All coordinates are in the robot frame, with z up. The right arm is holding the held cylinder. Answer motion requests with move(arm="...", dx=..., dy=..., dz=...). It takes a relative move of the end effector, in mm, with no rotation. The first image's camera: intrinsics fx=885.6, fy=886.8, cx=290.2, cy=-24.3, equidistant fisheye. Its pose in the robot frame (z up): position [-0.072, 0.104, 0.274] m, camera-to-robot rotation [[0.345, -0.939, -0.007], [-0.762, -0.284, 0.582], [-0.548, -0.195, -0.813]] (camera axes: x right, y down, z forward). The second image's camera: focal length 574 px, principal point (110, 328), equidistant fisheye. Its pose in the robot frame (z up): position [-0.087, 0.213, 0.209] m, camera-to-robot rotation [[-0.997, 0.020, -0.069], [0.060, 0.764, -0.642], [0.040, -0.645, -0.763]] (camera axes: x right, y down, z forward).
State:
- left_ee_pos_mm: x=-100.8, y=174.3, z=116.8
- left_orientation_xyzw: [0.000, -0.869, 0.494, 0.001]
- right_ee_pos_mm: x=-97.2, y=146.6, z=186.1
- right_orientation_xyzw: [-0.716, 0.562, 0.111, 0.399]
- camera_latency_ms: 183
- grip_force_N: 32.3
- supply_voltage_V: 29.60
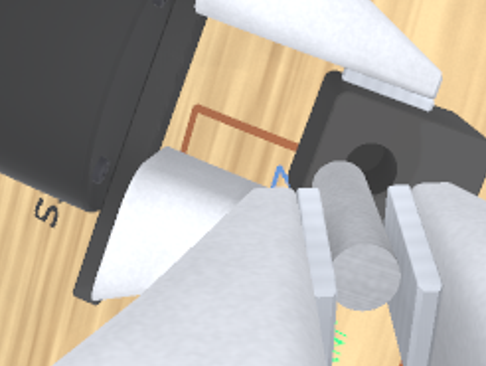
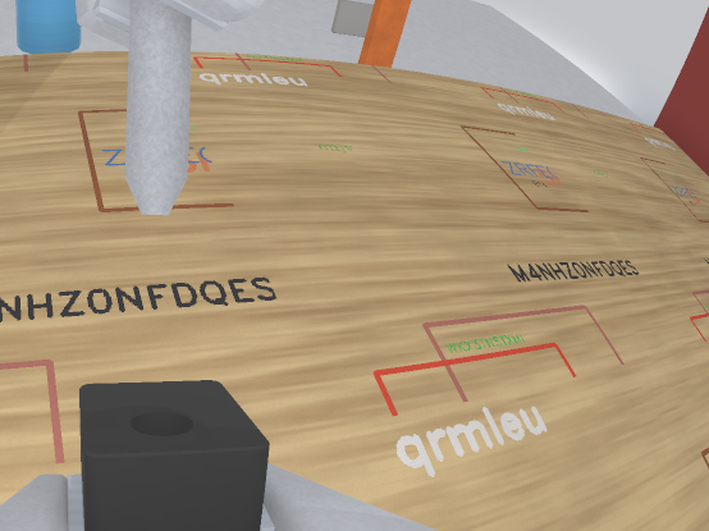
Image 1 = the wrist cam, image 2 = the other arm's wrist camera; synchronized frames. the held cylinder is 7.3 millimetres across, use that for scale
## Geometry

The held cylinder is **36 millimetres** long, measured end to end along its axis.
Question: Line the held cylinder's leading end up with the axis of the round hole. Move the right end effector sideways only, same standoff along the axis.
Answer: move(arm="right", dx=-2.9, dy=-7.9, dz=-6.0)

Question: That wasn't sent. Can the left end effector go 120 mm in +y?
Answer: move(arm="left", dx=0.0, dy=120.0, dz=0.0)
